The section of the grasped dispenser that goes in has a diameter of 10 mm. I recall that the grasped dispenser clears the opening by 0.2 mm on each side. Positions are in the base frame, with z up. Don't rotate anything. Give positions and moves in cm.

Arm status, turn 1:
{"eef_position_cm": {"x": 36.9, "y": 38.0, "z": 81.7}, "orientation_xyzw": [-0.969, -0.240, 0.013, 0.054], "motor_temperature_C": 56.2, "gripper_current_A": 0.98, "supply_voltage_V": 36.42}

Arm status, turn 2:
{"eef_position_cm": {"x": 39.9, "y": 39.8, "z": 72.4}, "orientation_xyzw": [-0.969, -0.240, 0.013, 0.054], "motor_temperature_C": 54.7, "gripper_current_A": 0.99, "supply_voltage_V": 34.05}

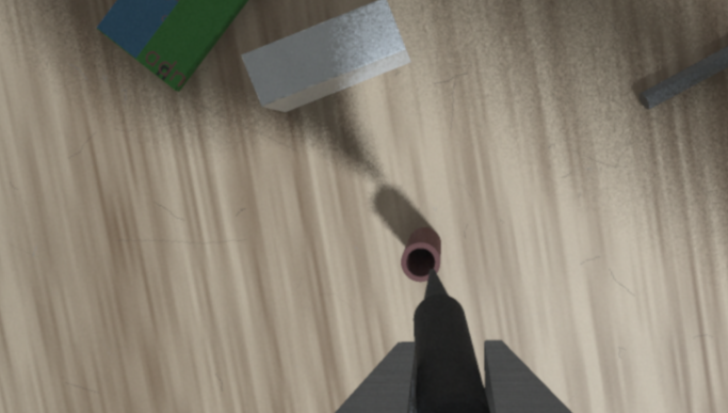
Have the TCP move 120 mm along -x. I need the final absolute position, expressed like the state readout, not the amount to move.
{"x": 27.9, "y": 39.8, "z": 72.4}
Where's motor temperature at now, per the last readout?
54.7 C
